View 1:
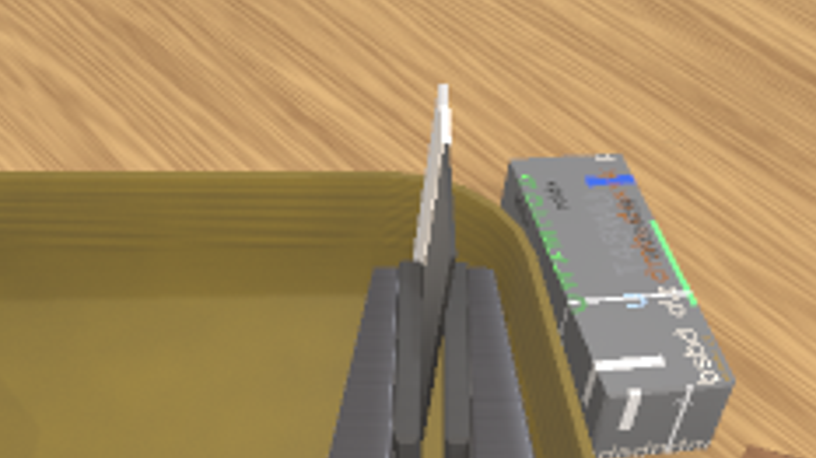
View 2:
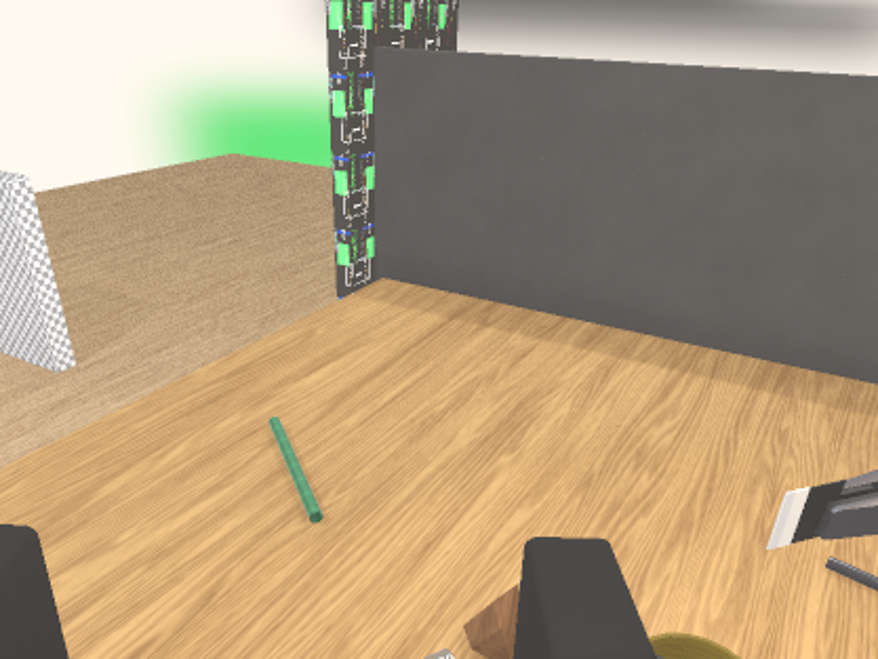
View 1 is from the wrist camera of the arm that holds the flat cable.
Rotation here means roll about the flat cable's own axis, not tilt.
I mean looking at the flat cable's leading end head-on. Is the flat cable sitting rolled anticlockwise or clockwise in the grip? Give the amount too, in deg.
Anticlockwise, 6°

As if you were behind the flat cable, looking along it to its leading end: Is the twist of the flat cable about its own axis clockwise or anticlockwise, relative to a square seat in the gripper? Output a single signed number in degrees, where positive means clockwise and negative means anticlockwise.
+6

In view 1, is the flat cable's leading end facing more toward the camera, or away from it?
Away

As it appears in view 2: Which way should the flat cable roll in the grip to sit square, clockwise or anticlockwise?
Clockwise
